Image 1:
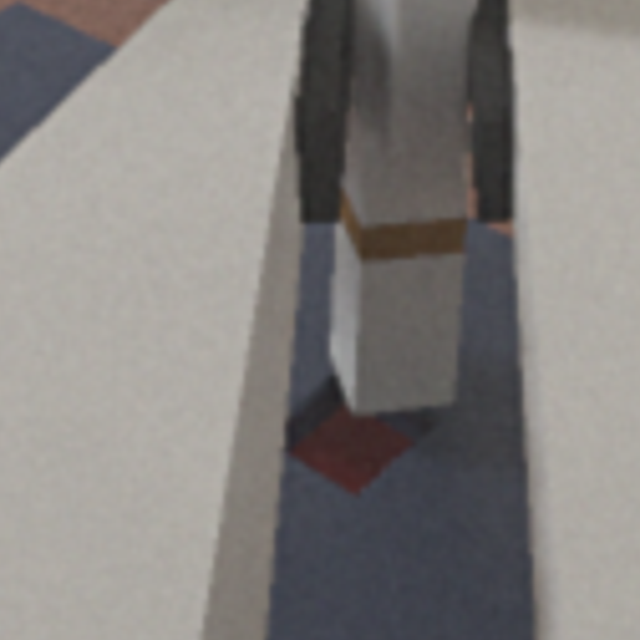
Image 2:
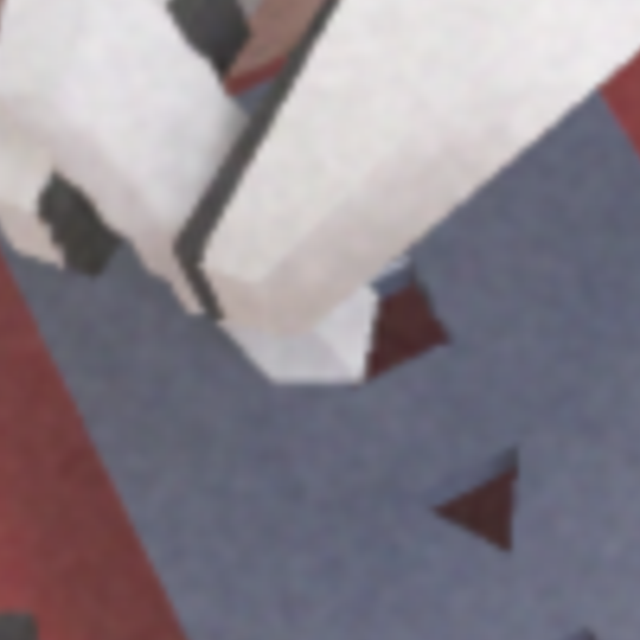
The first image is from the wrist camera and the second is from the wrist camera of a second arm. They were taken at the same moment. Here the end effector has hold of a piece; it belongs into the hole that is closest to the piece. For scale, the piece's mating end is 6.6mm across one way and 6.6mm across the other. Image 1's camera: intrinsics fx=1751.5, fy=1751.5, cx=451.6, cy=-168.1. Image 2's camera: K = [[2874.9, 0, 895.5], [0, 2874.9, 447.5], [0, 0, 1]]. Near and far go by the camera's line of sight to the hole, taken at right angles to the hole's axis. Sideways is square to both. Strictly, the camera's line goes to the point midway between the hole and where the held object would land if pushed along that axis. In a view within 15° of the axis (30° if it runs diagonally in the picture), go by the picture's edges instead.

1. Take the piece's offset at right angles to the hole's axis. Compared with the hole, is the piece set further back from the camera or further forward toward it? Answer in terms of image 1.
Further back
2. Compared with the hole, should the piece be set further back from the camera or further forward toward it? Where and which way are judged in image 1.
Further forward
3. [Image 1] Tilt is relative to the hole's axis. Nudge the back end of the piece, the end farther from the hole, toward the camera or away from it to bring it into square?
Toward the camera
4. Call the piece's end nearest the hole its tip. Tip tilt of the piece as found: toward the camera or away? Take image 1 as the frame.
As found, the tip is tilted 8° toward the camera.
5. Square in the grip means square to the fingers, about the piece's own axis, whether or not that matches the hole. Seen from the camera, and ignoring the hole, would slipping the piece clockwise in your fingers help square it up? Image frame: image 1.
Yes
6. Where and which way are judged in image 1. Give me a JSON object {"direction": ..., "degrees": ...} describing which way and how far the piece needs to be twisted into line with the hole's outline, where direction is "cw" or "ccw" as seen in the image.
{"direction": "ccw", "degrees": 36}
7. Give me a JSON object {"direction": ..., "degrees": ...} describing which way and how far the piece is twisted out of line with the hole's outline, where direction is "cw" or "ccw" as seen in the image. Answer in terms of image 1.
{"direction": "cw", "degrees": 36}
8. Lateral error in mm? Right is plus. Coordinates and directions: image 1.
2.7 mm
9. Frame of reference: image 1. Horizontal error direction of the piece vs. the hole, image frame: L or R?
R
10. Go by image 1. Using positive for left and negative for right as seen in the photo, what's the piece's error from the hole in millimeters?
-2.7 mm
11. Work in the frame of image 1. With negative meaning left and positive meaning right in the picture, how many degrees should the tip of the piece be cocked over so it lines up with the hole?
5°
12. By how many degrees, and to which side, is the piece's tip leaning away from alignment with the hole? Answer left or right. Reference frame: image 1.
5 degrees, left
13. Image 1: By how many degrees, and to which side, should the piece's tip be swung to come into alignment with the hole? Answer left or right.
5 degrees, right
